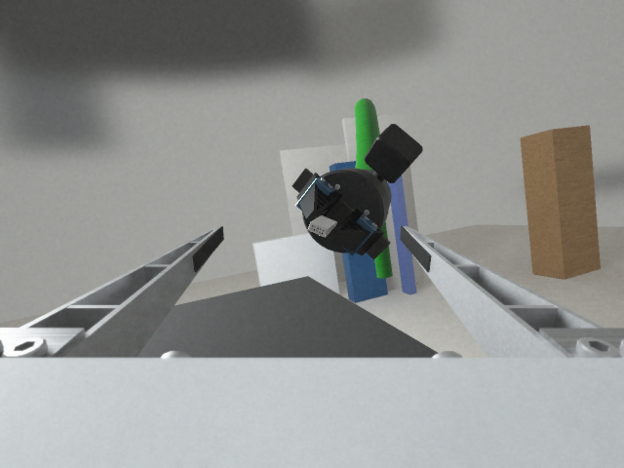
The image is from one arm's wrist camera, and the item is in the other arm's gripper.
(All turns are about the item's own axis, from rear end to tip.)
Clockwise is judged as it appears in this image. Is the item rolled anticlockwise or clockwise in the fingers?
anticlockwise

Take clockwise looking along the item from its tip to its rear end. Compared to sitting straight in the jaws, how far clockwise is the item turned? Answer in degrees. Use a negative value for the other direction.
-19

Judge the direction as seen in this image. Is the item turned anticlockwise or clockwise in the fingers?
anticlockwise
